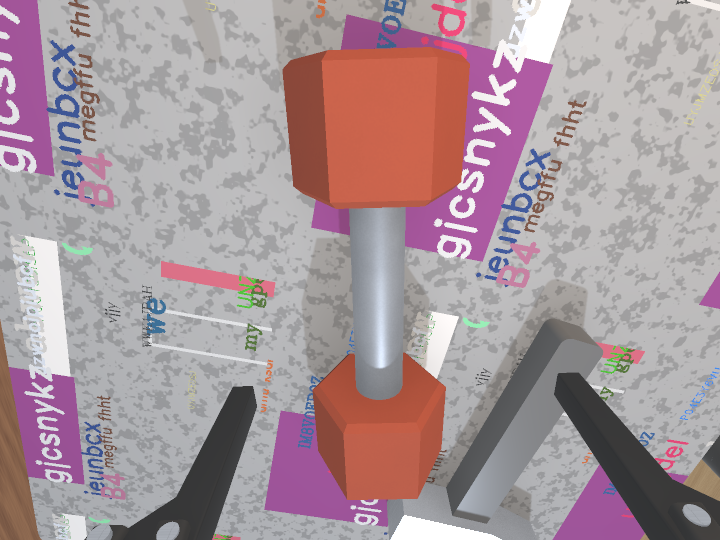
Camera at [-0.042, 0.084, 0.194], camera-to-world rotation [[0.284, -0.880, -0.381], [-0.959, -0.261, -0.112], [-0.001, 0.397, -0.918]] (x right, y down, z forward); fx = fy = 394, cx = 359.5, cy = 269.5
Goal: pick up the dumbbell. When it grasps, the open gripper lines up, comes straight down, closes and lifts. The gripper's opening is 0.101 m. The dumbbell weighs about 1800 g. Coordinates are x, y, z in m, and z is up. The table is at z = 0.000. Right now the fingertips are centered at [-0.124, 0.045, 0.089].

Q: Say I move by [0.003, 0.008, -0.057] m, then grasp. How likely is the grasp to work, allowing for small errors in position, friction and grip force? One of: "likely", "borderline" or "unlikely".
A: borderline

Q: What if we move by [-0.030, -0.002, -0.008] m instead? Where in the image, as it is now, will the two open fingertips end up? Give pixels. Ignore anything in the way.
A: [250, 442] and [512, 432]

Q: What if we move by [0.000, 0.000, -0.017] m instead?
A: [266, 365] and [535, 353]

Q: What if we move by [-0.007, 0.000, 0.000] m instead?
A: [251, 412] and [546, 400]

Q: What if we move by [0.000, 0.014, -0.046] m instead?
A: [249, 317] and [478, 306]

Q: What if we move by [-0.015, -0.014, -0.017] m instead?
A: [293, 403] and [549, 393]

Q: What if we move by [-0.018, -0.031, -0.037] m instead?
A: [336, 386] and [562, 376]

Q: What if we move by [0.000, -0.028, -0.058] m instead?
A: [342, 326] and [553, 317]
